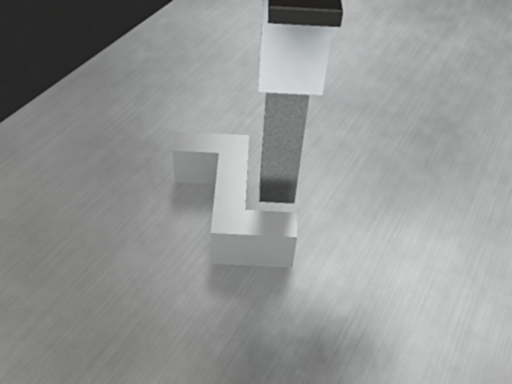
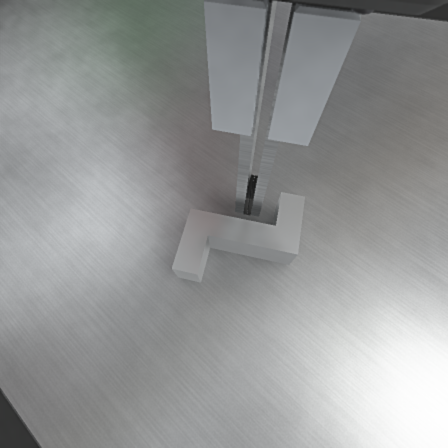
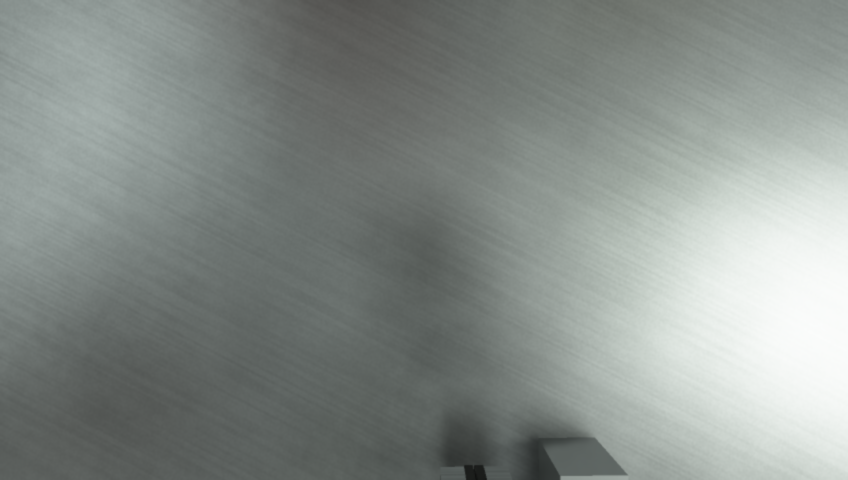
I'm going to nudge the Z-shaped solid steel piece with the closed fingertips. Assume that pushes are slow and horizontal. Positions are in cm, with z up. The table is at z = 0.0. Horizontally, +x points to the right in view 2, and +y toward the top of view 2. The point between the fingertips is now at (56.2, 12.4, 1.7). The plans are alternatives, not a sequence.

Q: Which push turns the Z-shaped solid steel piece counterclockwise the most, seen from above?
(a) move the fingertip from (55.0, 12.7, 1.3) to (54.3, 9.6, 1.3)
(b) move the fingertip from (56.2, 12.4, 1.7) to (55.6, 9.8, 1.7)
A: (a)
